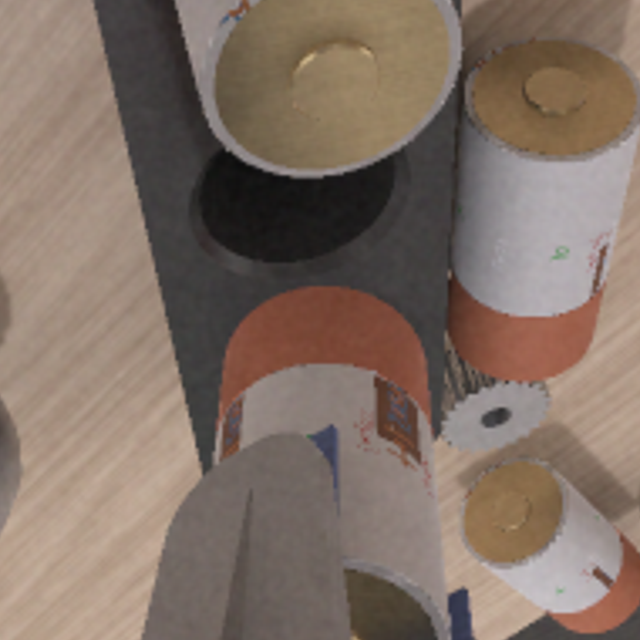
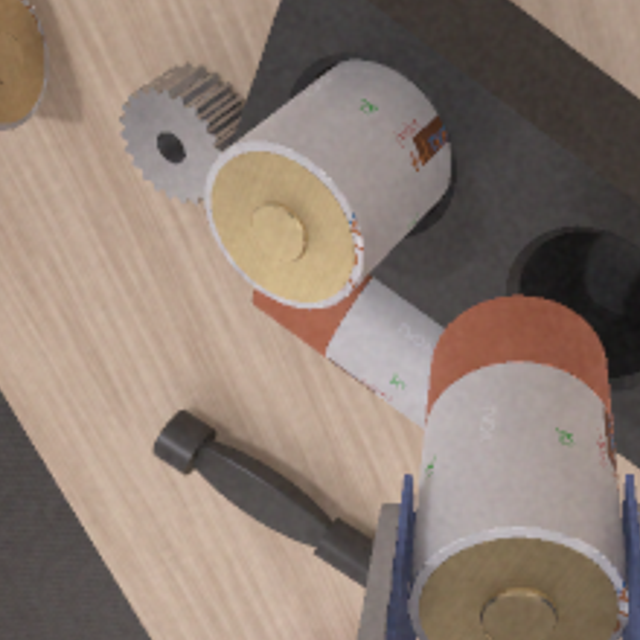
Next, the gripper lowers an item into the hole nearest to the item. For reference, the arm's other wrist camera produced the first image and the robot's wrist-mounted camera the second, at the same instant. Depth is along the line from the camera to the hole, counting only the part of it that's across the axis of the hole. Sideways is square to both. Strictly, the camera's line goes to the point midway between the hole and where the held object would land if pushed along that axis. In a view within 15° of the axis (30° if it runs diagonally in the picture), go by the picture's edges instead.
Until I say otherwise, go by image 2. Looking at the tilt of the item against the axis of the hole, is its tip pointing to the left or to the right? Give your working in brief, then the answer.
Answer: Tip at [518, 372]
50 mm back along its center line: [518, 613]
If it were straight, that would be at [363, 597]
The difference has a component of 136.0 px to the right
At about 8.47 px/mm, that's 136.0 / 8.47 = 16.1 mm
Its back end leans asin(16.1 / 50) = 19° that way, so its tip points to the left
=> Left
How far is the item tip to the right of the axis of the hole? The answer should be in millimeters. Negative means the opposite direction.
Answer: -4.1
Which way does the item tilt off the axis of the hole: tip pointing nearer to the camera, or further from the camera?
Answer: Further
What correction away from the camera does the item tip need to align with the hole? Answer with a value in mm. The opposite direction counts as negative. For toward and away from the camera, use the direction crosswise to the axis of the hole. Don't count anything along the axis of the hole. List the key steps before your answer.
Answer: Image 2: tip at [518, 372], hole at [591, 312]
Image 1: tip at [325, 373], hole at [301, 200]
Let g be the gap along the axis, d the offset away from image 2's camera, and s the offset to the right in image 2
s ≈ -4.1 mm
In image 2 it looks 13.0 mm out along the axis: 0.59 g + 0.81 d + 0.01 s = 13.0
In image 1 it looks -3.3 mm across the axis (right is positive): 0.99 d + 0.12 s = -3.3
Solving: g = 26.0 mm, d = -2.8 mm
=> 2.8
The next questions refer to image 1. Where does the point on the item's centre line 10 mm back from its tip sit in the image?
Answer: [324, 419]
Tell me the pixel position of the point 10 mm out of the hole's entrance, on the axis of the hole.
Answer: [317, 254]
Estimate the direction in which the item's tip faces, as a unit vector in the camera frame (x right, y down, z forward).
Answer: [0.00, -0.68, 0.73]
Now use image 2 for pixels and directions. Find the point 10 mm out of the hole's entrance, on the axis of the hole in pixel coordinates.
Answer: [570, 344]
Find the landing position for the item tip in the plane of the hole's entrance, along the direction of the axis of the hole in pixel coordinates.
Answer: [578, 286]
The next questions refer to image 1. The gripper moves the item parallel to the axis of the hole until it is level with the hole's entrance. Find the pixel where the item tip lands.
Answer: [283, 226]
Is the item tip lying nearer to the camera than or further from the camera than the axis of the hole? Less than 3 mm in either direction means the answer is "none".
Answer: Further
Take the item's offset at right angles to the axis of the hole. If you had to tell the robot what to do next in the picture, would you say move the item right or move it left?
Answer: I'd say move it right.
